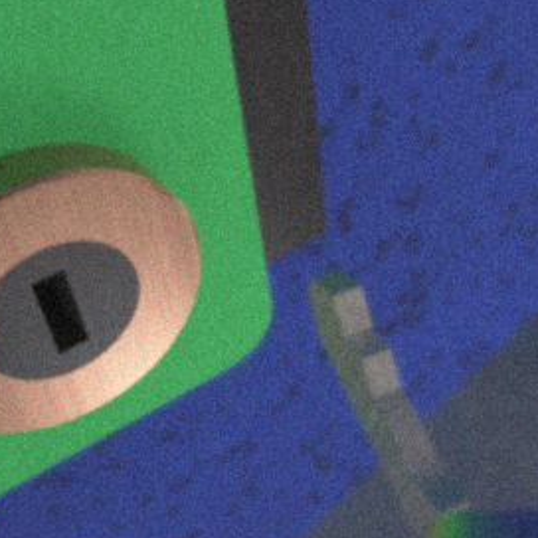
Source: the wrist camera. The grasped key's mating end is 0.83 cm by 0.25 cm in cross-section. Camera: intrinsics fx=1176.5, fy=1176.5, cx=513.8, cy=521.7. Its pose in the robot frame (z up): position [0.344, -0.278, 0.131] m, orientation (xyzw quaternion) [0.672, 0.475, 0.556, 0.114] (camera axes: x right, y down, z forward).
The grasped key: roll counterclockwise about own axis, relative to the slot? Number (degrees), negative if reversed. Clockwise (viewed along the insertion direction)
-1.4

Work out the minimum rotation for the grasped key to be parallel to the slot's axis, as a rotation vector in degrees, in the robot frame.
[-10, -19, 0]

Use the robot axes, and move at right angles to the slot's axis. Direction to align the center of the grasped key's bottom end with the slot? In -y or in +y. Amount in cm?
-y, 1.8 cm

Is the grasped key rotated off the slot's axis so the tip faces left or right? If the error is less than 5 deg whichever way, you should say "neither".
right

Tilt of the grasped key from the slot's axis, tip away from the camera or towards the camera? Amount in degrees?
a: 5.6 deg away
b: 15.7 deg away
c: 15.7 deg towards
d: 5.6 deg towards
c

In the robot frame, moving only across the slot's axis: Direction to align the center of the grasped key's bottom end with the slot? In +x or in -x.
+x
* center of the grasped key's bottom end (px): (324, 281)
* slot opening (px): (61, 312)
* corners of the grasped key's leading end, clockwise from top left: (312, 279), (340, 269), (336, 283), (308, 292)
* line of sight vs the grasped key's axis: 69.6 deg
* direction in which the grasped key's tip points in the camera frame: [-0.44, -0.89, 0.11]
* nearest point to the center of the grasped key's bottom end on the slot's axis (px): (136, 405)
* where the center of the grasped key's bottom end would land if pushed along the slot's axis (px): (245, 197)
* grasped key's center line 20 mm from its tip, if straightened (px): (475, 439)
